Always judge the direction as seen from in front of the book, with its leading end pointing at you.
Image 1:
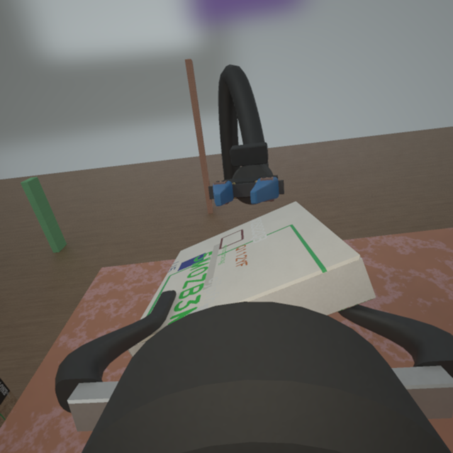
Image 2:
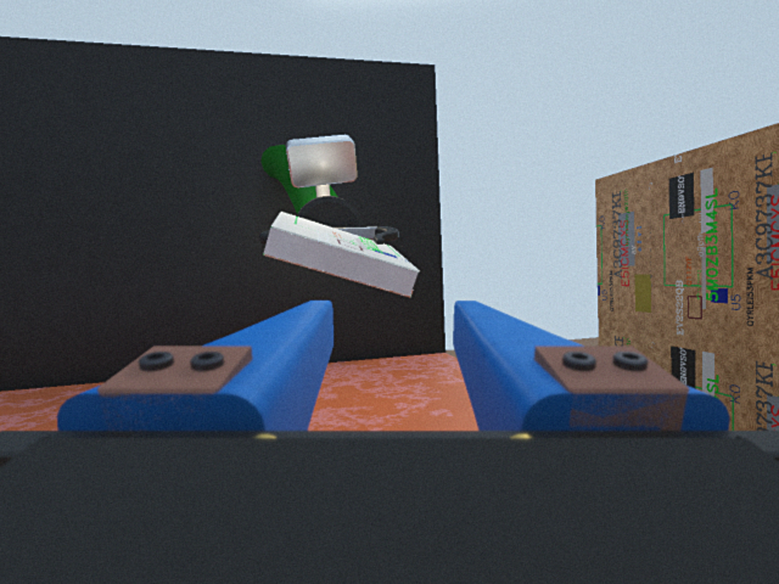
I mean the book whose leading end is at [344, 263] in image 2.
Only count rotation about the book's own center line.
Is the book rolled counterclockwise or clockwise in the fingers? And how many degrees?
Clockwise, 19°
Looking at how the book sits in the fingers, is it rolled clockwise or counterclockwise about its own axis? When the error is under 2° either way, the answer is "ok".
Clockwise
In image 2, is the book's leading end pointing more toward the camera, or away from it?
Toward
